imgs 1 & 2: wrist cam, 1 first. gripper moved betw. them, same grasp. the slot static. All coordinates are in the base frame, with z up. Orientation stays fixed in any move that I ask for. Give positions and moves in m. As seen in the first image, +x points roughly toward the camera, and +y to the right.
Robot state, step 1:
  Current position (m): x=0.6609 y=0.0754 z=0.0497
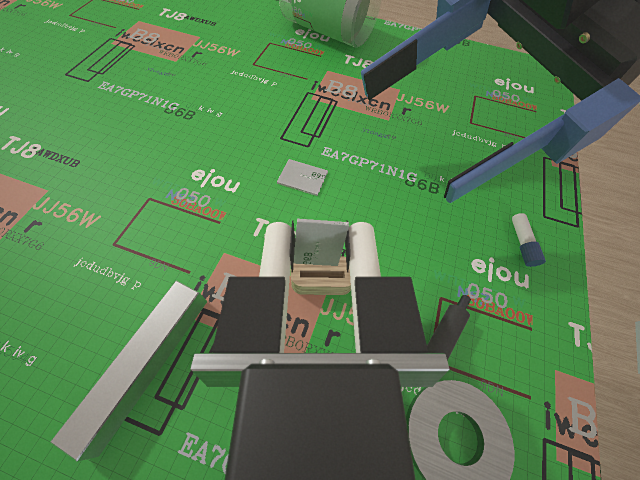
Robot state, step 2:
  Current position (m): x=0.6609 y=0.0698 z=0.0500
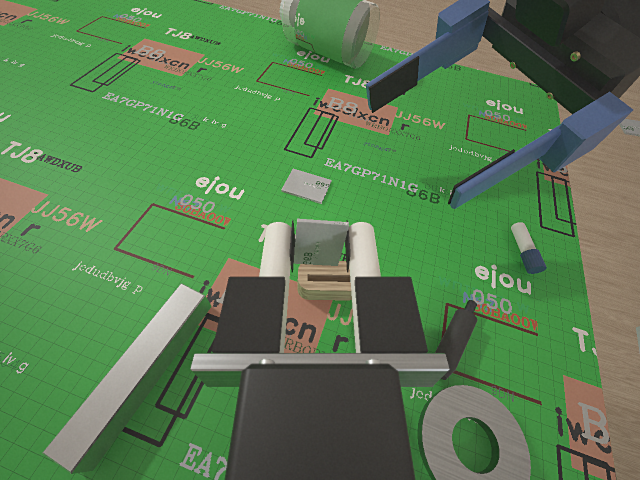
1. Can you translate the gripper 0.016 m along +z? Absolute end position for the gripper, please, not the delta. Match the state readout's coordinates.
x=0.6609 y=0.0698 z=0.0660
